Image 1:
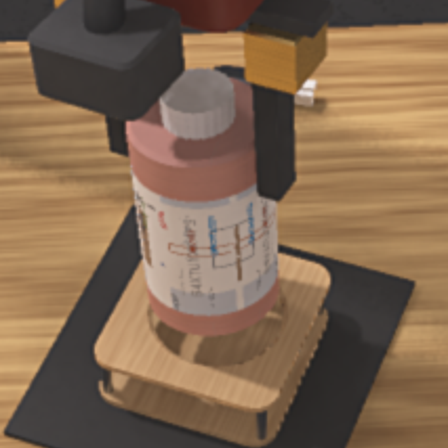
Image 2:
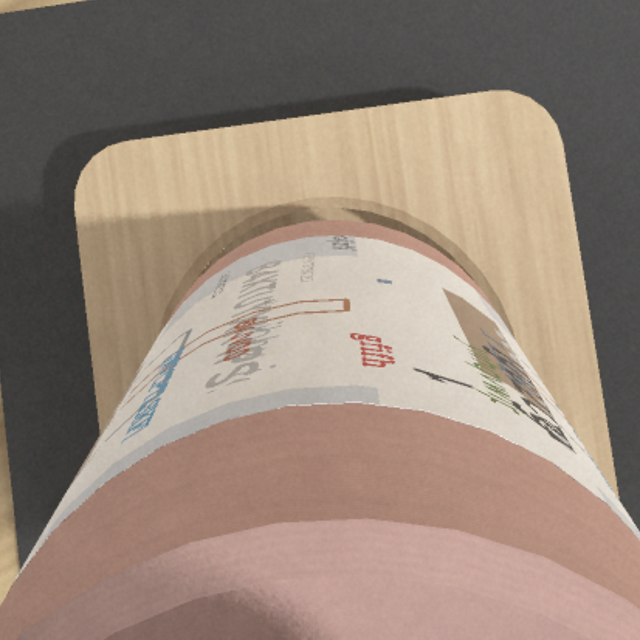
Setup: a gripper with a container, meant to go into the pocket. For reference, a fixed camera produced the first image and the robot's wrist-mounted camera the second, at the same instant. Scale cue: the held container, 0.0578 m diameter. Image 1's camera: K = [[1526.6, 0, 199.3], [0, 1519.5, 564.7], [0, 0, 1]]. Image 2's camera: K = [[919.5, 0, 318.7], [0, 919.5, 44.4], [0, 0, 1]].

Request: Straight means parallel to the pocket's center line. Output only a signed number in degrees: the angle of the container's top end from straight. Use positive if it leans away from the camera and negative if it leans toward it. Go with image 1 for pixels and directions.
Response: 6

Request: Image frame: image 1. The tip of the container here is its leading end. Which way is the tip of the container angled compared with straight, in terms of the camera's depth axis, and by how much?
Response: Toward the camera, 6°

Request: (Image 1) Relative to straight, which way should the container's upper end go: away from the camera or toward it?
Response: Its upper end should go toward the camera.

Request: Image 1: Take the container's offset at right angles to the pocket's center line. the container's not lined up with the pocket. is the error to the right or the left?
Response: to the left

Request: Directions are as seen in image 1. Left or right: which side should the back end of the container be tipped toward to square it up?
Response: Right

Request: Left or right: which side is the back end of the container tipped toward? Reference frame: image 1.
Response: Left
